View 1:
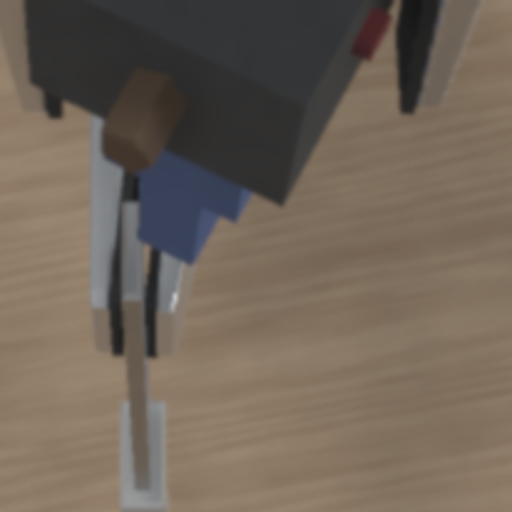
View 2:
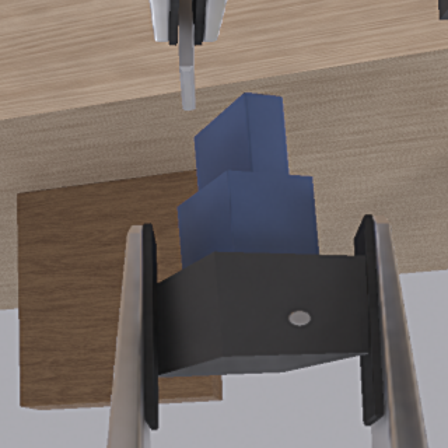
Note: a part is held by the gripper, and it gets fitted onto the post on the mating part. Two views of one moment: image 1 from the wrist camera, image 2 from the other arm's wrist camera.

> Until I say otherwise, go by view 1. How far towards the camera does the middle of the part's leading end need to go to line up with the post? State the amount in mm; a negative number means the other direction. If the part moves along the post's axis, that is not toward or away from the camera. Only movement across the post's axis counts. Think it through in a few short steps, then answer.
View 1: leading end at [200, 188], post at [131, 247]
View 2: leading end at [235, 117], post at [187, 91]
Let g be the gap along the axis, d the offset away from view 1's camera, and s the offset to the right in view 1
s ≈ 7.7 mm
In view 1 it looks 5.7 mm out along the axis: 0.59 g + 0.81 d - 0.03 s = 5.7
In view 2 it looks 4.0 mm out along the axis: 0.86 g - 0.5 d - 0.02 s = 4.0
Solving: g = 6.4 mm, d = 2.7 mm
=> +2.7

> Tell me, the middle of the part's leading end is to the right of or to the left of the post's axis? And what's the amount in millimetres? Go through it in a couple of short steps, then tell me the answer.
Leading end at [200, 188], post at [131, 247]
Gap along the axis ≈ 6.4 mm
Pushed straight on, it lands at [199, 226]
Its miss has a component of 68.5 px to the right
Scale that way ≈ 8.84 px/mm
Offset = 68.5 / 8.84 = 7.7 mm
=> Right, 7.7 mm

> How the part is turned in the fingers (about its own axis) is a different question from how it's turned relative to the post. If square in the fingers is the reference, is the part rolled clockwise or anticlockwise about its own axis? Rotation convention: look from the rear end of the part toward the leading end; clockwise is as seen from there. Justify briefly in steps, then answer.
Across its leading end, its midline runs from [172, 174] to [228, 202]
Square in the fingers, that would run from [168, 188] to [232, 189]
So it's rolled about 27° clockwise
=> Clockwise

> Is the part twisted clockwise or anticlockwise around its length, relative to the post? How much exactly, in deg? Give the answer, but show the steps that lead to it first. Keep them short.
Across its leading end, its midline runs from [172, 174] to [228, 202]
Matched to the post, that would run from [168, 187] to [232, 189]
So it's rolled about 27° clockwise
=> Clockwise, 27°

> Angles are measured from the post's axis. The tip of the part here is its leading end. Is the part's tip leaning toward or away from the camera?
It's leaning away from the camera.

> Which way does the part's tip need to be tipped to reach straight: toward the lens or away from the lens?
Toward the lens, by 6°.

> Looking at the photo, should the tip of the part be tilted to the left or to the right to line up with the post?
To the right.

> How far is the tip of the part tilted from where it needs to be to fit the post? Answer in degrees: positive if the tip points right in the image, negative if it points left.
-3°
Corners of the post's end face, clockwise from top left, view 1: [126, 203], [136, 202], [136, 293], [126, 293]
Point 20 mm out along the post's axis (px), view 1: [124, 122]
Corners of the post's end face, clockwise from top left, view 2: [182, 71], [189, 71], [192, 110], [185, 110]
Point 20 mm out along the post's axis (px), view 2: [189, 206]
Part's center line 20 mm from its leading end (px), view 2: [246, 239]
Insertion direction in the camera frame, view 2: [-0.01, -0.99, 0.16]
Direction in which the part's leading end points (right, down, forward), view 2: [-0.08, -1.00, 0.05]
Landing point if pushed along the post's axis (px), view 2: [234, 80]

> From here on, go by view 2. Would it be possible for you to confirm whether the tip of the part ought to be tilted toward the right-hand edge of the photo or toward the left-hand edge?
It ought to be tilted toward the right-hand edge.
